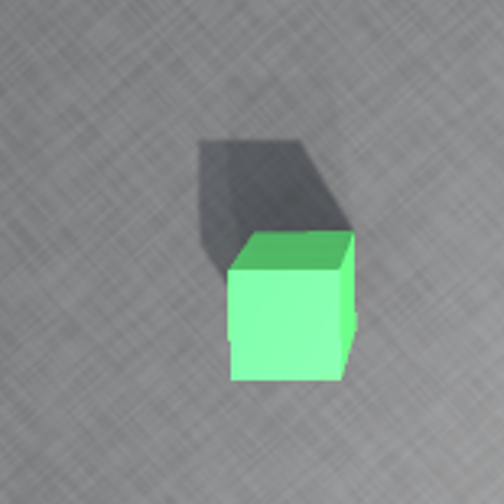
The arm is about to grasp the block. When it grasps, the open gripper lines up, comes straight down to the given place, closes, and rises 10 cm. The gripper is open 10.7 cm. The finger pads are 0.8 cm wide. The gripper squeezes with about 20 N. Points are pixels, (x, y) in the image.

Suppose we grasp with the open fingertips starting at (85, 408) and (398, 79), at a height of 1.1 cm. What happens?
It slips out as the fingers close.
